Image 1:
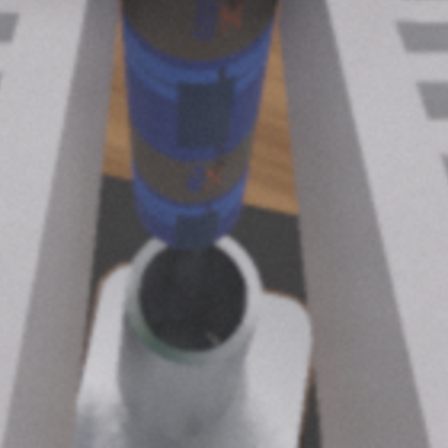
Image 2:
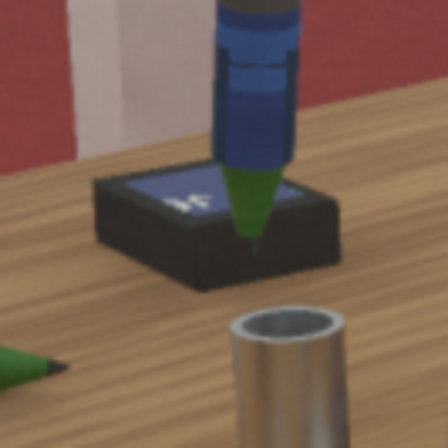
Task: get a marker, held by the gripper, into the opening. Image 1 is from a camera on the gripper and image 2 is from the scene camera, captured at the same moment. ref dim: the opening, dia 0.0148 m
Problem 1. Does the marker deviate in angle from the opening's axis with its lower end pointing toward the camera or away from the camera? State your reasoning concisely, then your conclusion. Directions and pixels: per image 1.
Lower end at (187, 223)
50 mm back along its center line: (192, 123)
If it were straight, that would be at (216, 60)
The difference has a component of 64.7 px toward the camera
At about 8.87 px/mm, that's 64.7 / 8.87 = 7.3 mm
Its back end leans asin(7.3 / 50) = 8° that way, so its lower end points away from the camera
Answer: Away
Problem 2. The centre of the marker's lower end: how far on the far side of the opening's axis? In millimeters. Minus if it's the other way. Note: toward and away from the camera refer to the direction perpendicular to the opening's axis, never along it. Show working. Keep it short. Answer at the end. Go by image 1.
Image 1: lower end at (187, 223), opening at (193, 294)
Image 2: lower end at (248, 258), opening at (287, 323)
Let g be the gap along the axis, d the offset away from image 1's camera, and s the offset to the right in image 1
s ≈ -2.6 mm
In image 1 it looks 8.4 mm out along the axis: 0.3 g + 0.95 d + 0.02 s = 8.4
In image 2 it looks 10.8 mm out along the axis: 0.95 g + 0.21 d + 0.22 s = 10.8
Solving: g = 10.8 mm, d = 5.5 mm
Answer: 5.5
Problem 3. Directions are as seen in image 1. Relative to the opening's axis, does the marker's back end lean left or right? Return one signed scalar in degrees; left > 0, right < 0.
1
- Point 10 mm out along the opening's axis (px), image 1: (198, 270)
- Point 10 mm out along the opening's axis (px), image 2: (284, 263)
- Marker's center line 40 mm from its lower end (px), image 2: (258, 20)
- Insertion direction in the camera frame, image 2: [0.04, 0.97, 0.24]
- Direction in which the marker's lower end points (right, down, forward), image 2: [-0.06, 0.94, 0.35]
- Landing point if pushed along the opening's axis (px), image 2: (252, 322)
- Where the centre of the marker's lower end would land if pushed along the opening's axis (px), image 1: (182, 251)
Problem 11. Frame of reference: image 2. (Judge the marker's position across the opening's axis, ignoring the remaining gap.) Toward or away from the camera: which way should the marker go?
Toward the camera
